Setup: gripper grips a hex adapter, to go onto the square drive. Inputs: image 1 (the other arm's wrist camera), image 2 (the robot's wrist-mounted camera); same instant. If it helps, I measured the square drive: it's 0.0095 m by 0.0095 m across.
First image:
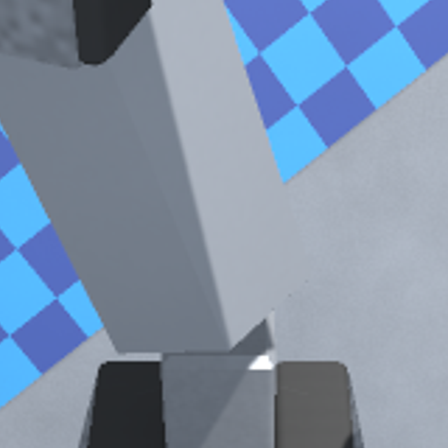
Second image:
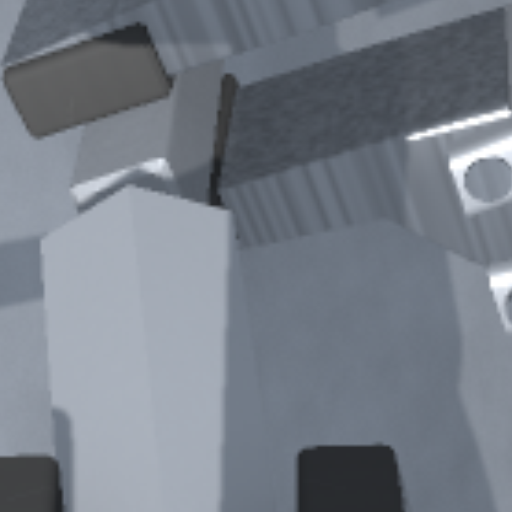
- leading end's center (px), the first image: (202, 282)
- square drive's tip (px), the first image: (218, 326)
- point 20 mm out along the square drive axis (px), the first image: (213, 108)
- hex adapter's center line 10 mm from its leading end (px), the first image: (161, 182)
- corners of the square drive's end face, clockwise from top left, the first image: (173, 297), (266, 297), (266, 356), (169, 356)
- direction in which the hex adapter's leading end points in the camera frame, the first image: [0.28, 0.62, 0.73]
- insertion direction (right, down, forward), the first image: [0.00, 0.70, 0.72]
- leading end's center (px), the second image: (143, 261)
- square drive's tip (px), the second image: (135, 221)
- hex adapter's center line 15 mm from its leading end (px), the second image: (157, 395)
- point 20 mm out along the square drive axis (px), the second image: (112, 354)
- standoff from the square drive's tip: 5 mm
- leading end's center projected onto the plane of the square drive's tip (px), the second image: (148, 230)
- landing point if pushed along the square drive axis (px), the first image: (204, 331)
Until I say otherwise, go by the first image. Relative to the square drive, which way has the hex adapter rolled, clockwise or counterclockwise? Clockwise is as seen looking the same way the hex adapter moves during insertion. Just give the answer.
clockwise
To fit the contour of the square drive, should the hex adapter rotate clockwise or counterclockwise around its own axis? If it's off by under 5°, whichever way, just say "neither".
counterclockwise
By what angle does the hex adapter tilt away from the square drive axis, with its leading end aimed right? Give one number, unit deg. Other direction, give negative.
17
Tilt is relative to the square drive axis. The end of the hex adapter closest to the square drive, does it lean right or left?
It leans right.
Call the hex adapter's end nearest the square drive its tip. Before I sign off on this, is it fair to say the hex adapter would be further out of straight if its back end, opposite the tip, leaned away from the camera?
No
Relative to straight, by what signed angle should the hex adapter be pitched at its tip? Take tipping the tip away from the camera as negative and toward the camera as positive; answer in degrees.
+3°
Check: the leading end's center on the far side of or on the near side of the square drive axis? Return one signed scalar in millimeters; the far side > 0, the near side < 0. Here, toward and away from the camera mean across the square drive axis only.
-1
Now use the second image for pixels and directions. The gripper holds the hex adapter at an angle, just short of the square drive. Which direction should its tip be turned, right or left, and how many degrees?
Right, 12 degrees
